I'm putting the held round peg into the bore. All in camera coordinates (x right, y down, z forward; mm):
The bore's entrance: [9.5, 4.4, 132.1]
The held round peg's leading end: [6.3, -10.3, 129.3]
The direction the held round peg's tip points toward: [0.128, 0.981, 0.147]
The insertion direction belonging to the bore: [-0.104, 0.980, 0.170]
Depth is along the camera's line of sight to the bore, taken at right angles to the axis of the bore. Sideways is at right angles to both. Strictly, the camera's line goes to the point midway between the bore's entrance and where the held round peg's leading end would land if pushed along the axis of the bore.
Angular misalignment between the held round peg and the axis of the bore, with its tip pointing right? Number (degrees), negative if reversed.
13
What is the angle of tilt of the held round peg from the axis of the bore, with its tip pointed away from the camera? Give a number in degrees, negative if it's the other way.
0
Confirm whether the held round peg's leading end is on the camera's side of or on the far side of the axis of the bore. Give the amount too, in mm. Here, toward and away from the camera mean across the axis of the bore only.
camera's side, 1 mm
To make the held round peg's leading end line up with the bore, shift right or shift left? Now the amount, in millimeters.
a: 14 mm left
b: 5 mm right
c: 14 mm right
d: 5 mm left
b
